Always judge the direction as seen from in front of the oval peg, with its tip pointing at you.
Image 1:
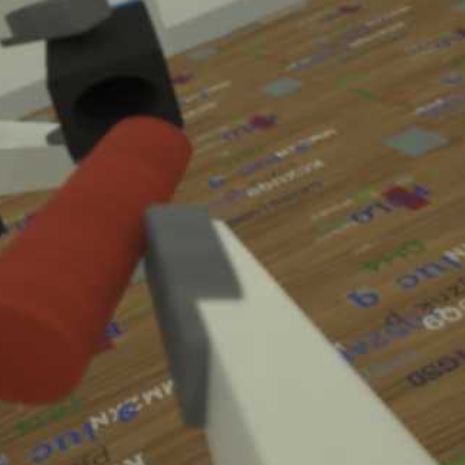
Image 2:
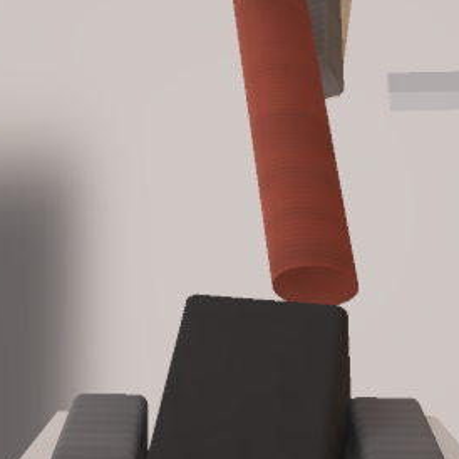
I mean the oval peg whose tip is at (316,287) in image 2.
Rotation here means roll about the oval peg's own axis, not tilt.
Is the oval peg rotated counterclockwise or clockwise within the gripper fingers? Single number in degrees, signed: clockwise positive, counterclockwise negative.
-8
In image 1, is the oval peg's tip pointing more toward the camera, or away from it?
Away
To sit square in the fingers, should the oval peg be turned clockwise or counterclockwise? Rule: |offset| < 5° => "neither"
Clockwise
